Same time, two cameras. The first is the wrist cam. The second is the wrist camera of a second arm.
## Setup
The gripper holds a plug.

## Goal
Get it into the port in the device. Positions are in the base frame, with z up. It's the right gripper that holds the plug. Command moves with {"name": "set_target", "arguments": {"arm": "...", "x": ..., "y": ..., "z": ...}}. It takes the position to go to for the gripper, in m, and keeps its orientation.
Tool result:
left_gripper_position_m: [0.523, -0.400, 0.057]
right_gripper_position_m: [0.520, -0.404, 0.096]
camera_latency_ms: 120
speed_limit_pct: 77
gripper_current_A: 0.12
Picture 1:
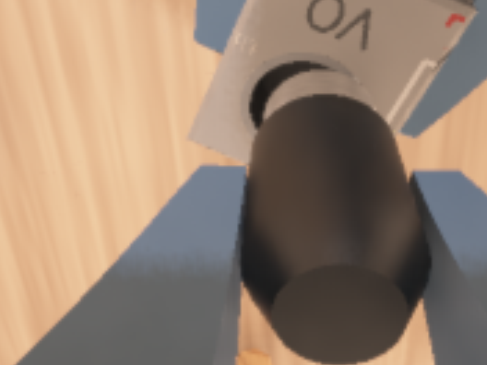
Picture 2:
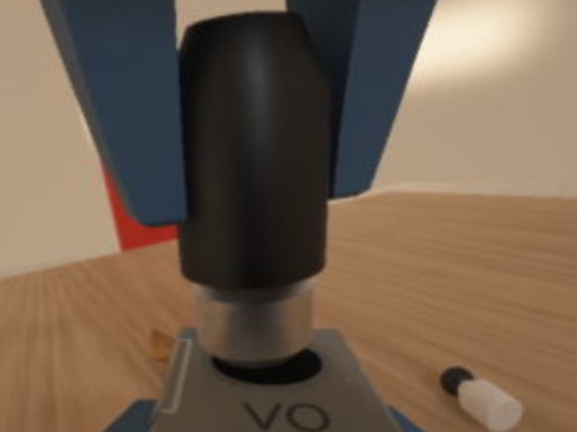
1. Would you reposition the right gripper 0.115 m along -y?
{"name": "set_target", "arguments": {"arm": "right", "x": 0.520, "y": -0.519, "z": 0.096}}
